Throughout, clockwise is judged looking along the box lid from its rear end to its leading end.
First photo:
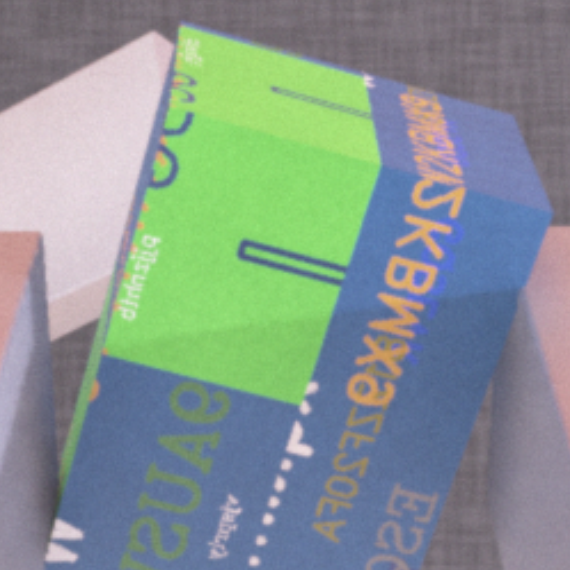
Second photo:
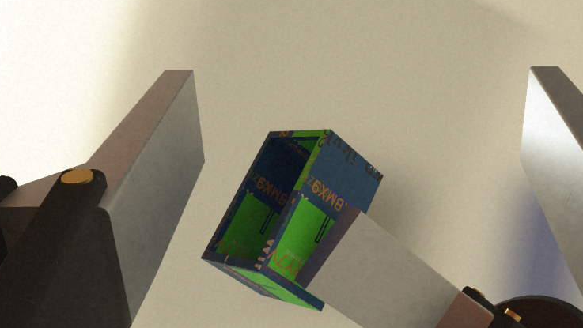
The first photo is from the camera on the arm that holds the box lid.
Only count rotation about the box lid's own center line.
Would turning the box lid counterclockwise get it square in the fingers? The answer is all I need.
Yes

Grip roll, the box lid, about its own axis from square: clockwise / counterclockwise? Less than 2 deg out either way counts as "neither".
Clockwise
